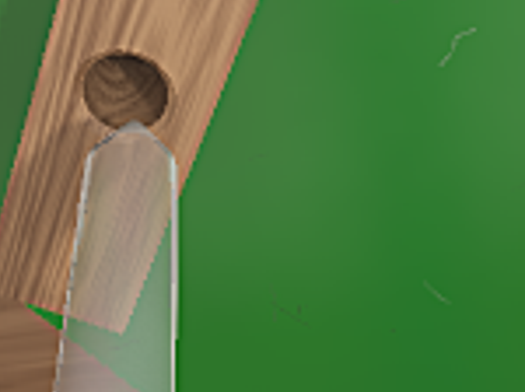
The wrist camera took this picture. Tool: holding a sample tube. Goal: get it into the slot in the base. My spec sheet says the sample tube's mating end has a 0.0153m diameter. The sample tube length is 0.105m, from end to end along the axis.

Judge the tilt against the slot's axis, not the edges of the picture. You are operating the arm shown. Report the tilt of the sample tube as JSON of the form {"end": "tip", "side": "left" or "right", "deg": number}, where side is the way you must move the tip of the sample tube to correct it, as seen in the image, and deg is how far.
{"end": "tip", "side": "right", "deg": 6}

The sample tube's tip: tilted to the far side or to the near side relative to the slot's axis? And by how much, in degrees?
Far side, 2°

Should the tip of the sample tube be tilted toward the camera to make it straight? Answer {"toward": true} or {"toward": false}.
{"toward": true}

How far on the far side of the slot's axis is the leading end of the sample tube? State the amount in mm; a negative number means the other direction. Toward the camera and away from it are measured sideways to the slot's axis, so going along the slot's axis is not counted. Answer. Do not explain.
-2
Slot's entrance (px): (123, 97)
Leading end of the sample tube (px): (133, 130)
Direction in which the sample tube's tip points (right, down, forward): [0.00, -0.60, 0.80]
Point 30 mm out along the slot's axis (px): (95, 187)
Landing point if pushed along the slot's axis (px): (143, 95)
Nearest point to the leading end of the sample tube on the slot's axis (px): (112, 132)
